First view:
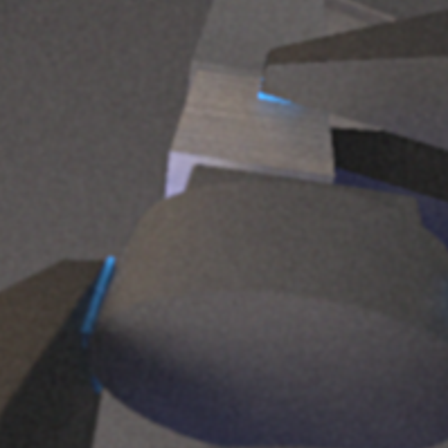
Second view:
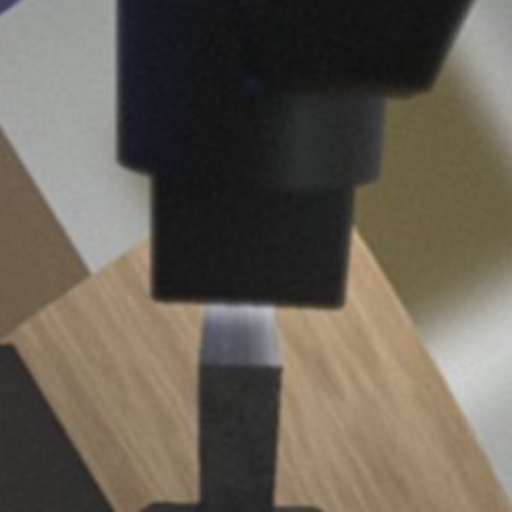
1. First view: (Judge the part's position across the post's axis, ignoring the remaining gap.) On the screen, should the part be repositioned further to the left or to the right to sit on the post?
It should be repositioned further to the left.
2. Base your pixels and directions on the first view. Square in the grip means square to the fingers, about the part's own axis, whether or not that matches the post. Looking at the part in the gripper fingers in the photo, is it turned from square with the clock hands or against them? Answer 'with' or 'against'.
with
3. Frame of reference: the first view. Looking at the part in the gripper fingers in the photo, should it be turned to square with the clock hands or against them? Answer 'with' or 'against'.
against
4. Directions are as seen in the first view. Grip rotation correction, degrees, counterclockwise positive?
+8°
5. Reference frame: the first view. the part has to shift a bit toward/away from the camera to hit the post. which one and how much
toward, 1 mm
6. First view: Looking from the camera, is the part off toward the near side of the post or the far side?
Far side
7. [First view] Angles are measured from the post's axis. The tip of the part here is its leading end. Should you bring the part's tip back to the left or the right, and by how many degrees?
The left, 2°
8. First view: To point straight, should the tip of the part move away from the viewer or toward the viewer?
toward
